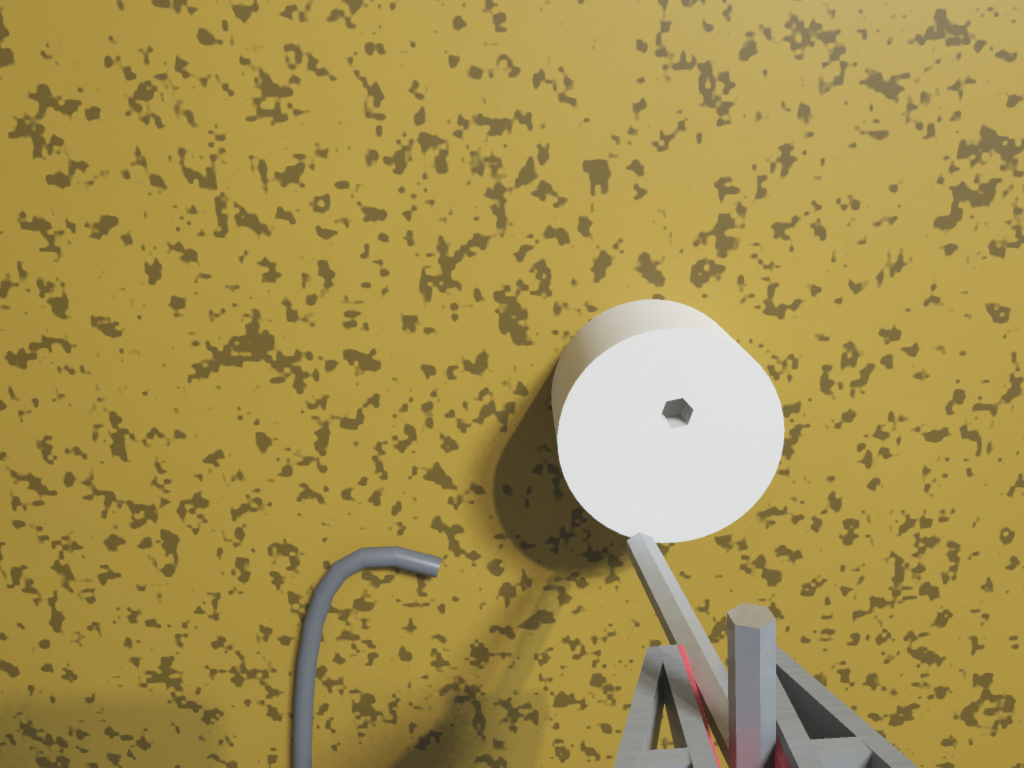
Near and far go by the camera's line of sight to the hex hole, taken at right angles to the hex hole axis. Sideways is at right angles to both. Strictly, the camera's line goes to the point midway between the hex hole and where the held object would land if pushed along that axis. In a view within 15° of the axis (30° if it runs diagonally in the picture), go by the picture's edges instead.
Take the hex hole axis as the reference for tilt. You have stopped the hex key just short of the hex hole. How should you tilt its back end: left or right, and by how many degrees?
Left, 4.9°
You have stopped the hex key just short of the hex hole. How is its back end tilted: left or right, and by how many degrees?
Right, 4.9°
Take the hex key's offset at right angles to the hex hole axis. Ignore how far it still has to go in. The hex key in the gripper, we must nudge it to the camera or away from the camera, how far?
To the camera, 19 mm.
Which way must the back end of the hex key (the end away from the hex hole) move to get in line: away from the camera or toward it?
Toward it
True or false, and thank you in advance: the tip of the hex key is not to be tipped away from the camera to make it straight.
False
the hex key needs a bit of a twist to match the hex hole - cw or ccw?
cw
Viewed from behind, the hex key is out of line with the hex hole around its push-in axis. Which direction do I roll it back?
Clockwise
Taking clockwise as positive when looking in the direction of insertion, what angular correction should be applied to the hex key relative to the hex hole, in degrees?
22.1°
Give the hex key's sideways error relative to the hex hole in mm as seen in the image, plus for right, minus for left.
-14 mm
